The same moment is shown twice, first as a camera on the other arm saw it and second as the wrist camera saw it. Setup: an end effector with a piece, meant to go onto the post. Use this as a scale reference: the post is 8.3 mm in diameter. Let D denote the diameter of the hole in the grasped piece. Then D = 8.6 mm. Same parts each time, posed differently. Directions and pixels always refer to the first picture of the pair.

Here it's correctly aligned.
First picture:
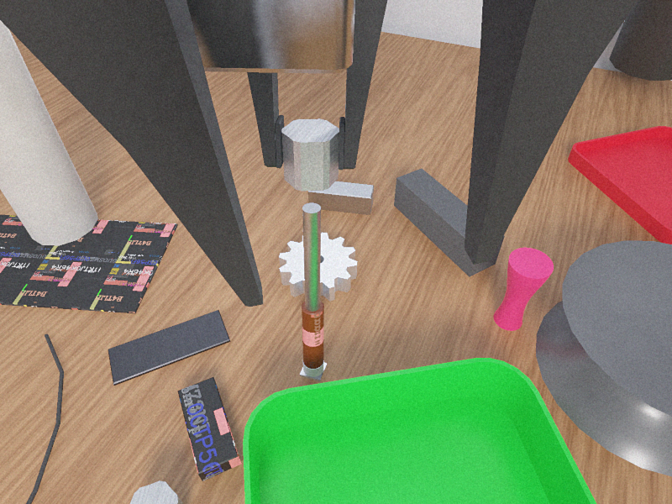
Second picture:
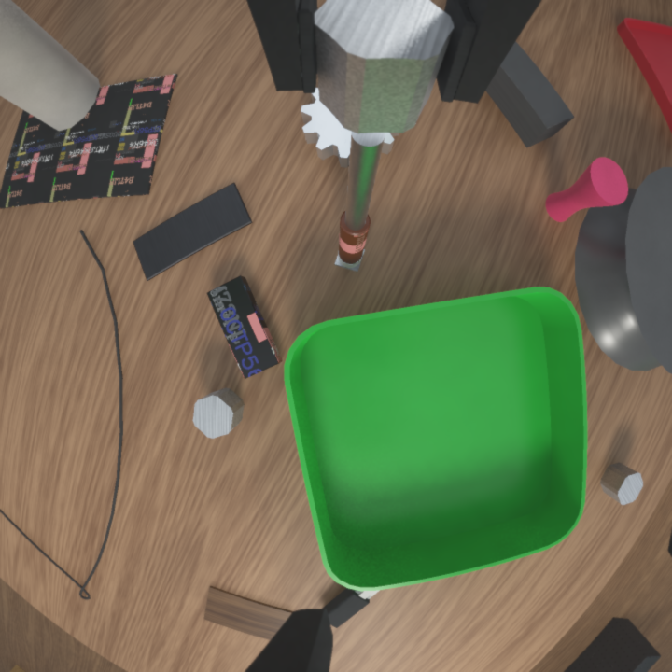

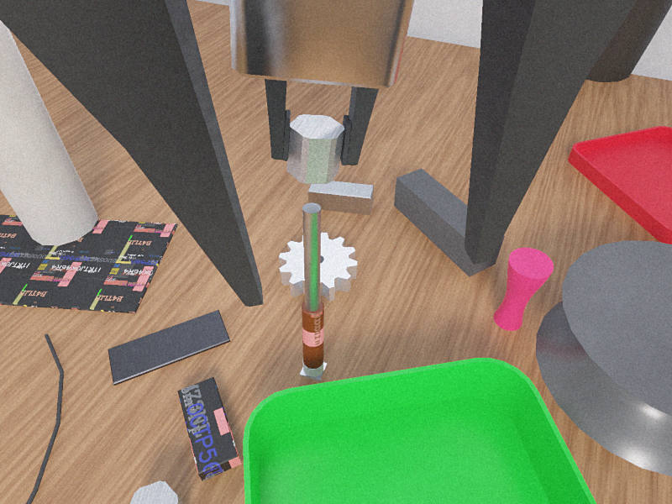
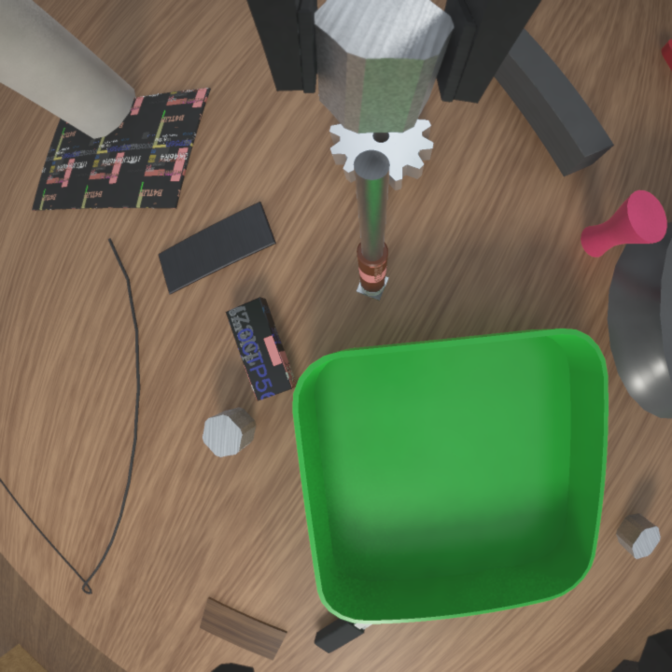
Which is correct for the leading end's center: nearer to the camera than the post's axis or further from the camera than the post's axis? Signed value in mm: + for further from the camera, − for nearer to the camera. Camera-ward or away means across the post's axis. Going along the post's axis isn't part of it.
10.5
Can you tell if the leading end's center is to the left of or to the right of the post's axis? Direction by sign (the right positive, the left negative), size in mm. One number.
0.7
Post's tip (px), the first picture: (311, 208)

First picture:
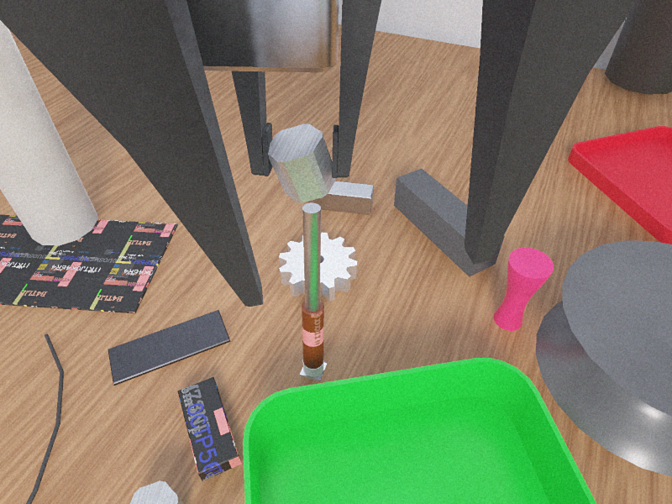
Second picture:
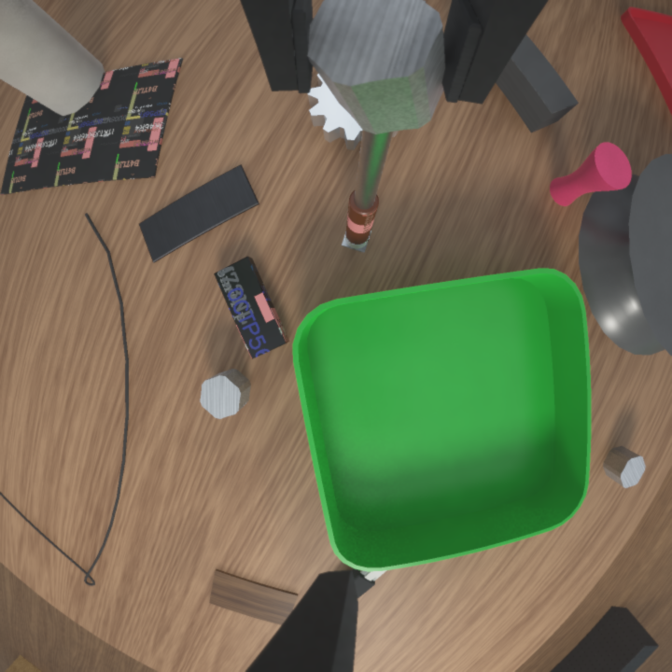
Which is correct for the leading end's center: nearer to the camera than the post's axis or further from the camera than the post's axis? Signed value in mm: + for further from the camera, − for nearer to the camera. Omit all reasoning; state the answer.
-4.7
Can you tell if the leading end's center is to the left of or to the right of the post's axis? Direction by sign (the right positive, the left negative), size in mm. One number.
-0.2
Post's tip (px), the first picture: (311, 208)
